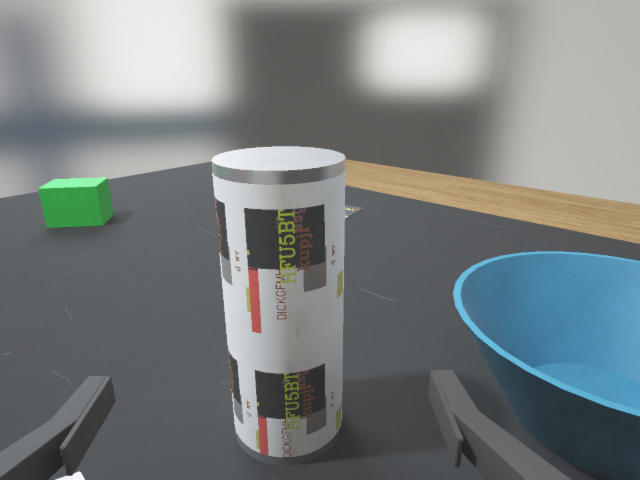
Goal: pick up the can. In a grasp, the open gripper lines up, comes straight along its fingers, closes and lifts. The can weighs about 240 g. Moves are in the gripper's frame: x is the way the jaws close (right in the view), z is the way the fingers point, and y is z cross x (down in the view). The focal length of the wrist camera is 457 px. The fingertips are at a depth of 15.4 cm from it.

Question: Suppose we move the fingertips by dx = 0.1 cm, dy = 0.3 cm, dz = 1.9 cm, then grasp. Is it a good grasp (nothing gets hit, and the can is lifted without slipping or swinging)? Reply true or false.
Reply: false

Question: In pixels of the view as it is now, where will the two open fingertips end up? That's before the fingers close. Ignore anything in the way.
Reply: [137, 362] and [418, 357]

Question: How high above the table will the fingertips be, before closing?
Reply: 6.4 cm

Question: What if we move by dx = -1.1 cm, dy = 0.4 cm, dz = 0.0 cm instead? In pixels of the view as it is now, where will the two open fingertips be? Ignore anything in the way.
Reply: [81, 399] and [394, 393]

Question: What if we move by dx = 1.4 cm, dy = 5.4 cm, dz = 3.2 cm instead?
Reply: [193, 440] and [432, 435]

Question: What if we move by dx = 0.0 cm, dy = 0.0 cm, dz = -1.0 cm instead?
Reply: [101, 410] and [436, 404]

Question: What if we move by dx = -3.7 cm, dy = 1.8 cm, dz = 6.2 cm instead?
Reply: [94, 334] and [317, 330]

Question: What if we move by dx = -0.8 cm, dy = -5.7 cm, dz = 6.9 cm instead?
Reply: [137, 176] and [381, 174]

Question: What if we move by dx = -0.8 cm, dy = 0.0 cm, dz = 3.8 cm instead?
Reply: [130, 328] and [386, 324]
